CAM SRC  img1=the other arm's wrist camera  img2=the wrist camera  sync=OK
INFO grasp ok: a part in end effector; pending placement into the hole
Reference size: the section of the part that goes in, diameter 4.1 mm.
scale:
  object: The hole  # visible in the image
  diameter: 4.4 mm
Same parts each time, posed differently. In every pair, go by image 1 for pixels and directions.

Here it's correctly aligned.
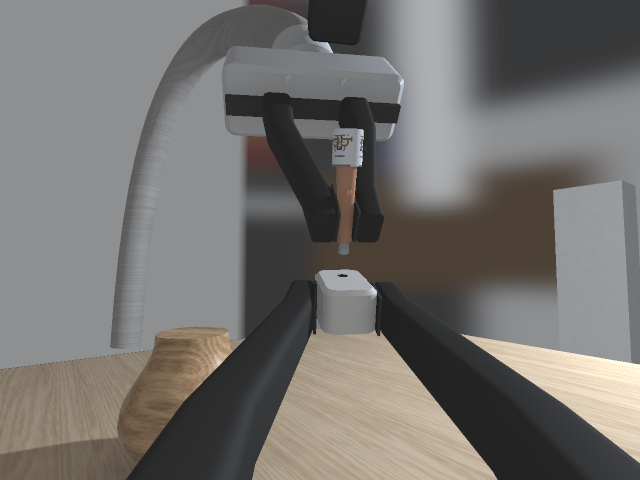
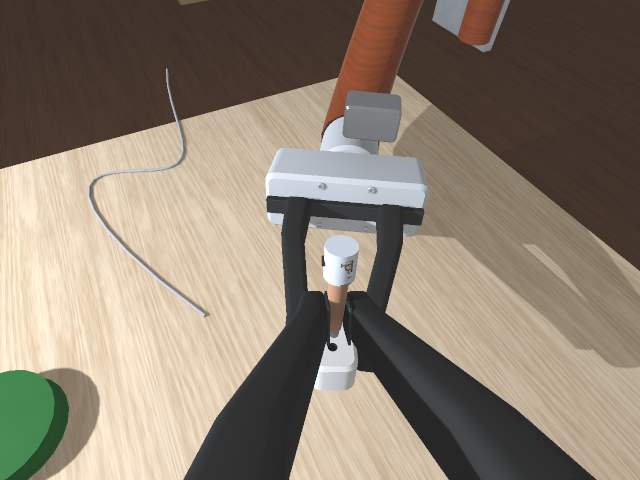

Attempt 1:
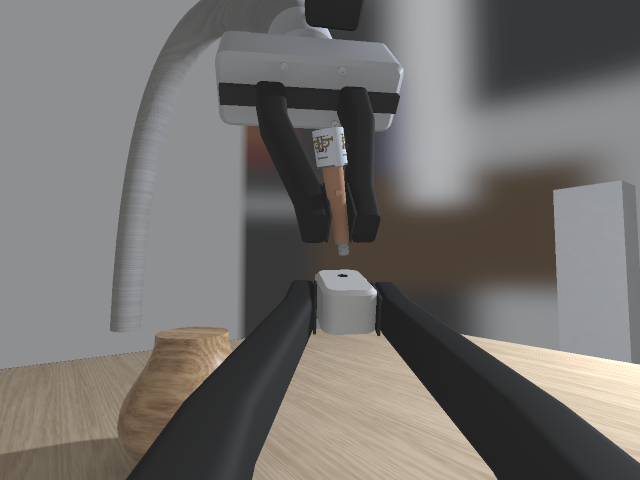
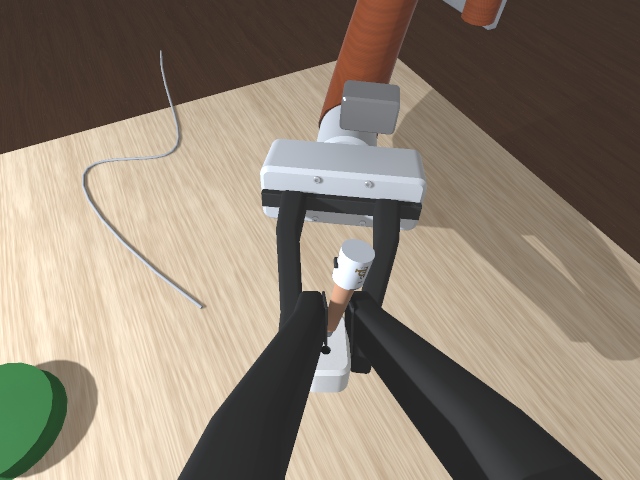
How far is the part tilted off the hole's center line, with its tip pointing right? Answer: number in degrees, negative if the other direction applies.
9
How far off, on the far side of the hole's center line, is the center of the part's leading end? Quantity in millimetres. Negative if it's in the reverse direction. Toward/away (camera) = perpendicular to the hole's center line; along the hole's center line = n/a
-2.1
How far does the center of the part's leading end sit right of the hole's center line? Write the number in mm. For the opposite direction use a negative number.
0.2
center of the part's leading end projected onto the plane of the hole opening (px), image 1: (343, 277)
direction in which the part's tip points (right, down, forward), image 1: [0.14, 0.97, 0.21]
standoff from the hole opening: 9.4 mm

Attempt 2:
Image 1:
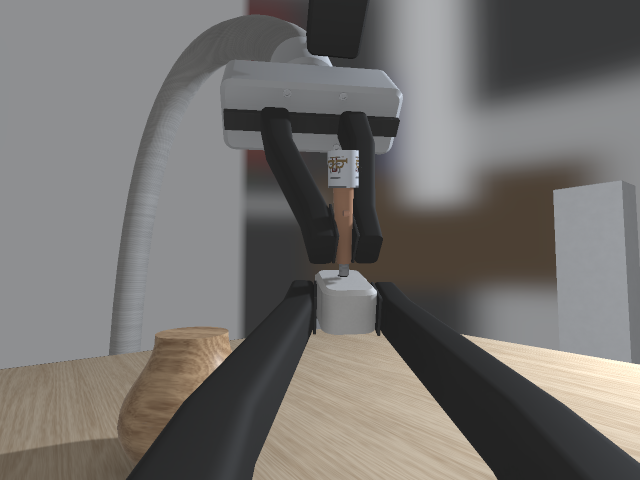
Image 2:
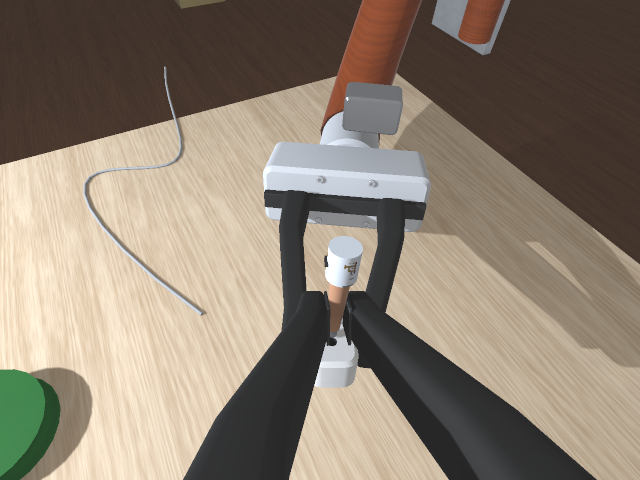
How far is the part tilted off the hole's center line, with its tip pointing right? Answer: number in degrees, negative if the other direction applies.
3
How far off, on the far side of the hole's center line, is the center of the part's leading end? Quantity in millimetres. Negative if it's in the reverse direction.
-3.0
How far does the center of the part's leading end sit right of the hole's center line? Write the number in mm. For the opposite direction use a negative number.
0.5
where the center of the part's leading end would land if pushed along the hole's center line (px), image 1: (343, 277)
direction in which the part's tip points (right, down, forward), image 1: [0.02, 0.99, 0.16]
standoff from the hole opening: 1.2 mm

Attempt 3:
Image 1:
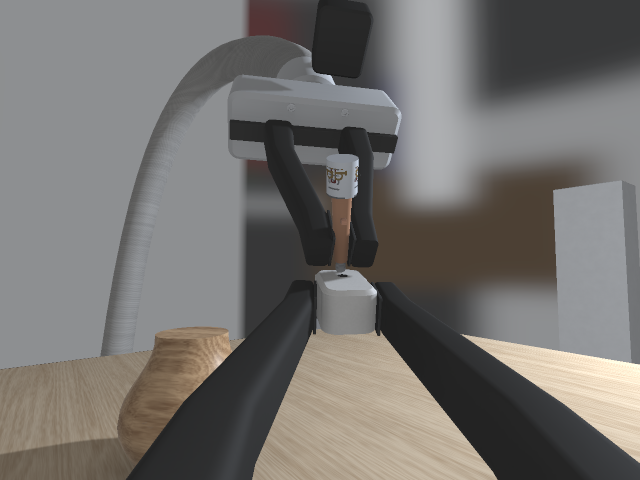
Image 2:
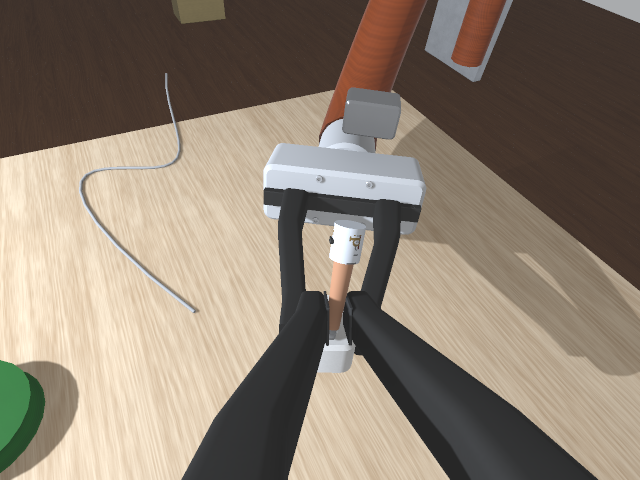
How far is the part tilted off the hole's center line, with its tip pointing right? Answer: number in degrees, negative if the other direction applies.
1
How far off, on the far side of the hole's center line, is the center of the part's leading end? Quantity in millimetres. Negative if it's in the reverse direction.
6.2
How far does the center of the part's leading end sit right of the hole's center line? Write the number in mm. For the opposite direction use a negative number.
-1.0
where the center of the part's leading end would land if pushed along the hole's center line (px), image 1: (340, 271)
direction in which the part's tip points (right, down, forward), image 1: [0.01, 0.88, 0.48]
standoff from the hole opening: 0.8 mm

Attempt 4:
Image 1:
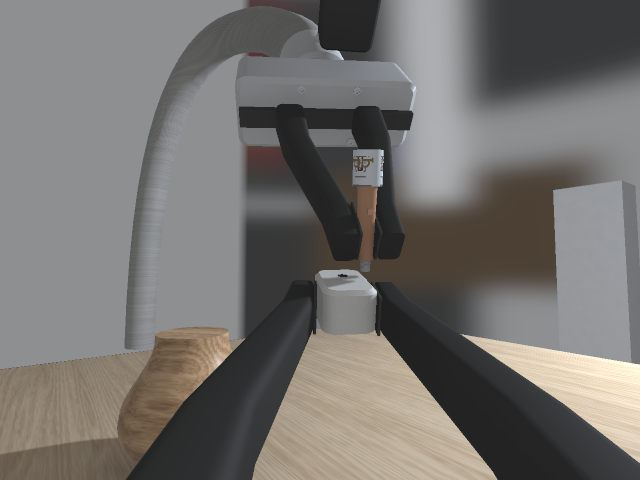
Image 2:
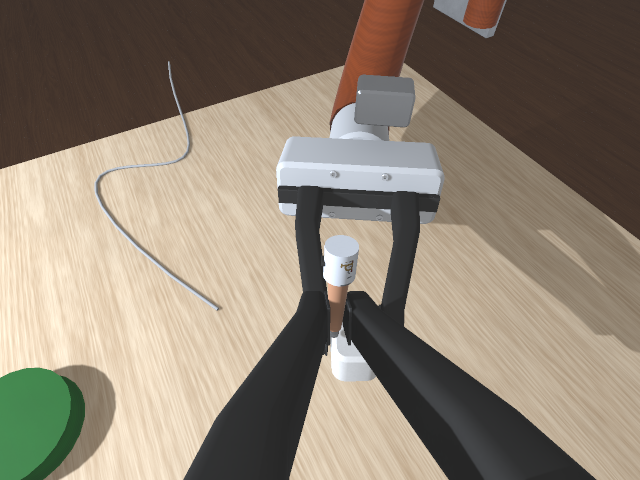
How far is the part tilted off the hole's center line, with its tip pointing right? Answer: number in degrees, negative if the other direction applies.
1
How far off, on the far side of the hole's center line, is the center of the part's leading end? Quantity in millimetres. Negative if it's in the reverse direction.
1.9
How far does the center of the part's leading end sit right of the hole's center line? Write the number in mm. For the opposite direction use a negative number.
8.9
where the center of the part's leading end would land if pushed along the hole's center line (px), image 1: (364, 275)
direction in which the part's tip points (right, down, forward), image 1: [0.00, 0.98, 0.20]
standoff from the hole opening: 1.9 mm
